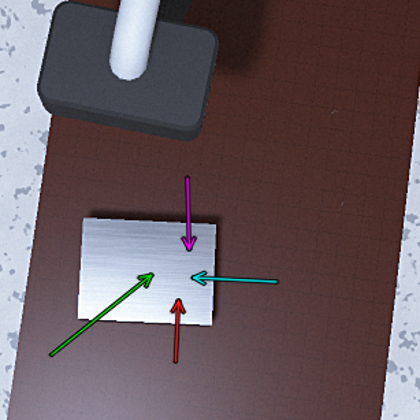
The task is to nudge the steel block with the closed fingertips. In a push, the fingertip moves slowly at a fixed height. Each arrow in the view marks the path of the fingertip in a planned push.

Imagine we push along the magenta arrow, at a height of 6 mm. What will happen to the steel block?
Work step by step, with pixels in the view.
The push goes from (187, 177) to (189, 249).
In the view, it goes mostly down.
The center of mass is at (147, 273).
The push's line passes right of the center of mass.
Pushing down, right of the center of mass, turns it clockwise.
Answer: It slides, and turns clockwise by about 15° (seen from above).
